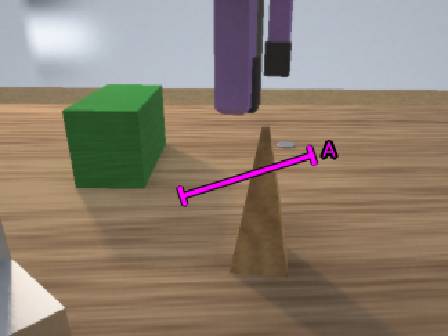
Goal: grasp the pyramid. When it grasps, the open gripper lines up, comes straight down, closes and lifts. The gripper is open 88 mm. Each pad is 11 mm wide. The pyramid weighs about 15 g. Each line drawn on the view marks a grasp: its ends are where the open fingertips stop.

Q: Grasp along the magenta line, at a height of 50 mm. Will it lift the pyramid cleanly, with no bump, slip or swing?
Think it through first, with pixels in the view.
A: Open fingertips: [182, 196] and [311, 155]
Way in: clear.
The fingers overlap it by 23 mm from their tips.
Width at the pads: 16 mm
Once gripped, the pads press on it about 15° from head-on.
Weight: about 15 g
Center of mass: [261, 225], 1 mm horizontally from the middle of where it's gripped
The pads can hold that.
Answer: Yes
